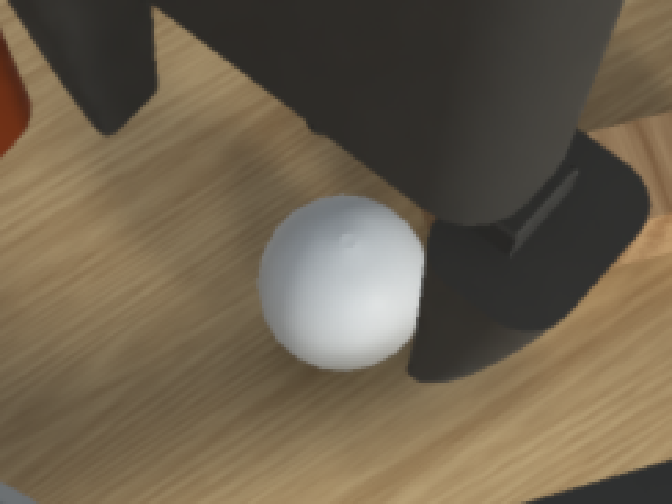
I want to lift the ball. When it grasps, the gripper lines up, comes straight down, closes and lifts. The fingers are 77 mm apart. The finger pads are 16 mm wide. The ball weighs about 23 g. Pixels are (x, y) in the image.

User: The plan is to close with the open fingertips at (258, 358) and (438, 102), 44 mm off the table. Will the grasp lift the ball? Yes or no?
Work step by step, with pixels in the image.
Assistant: Way in: clear.
Between the pads: nothing. They close 2 mm short of it.
Answer: No
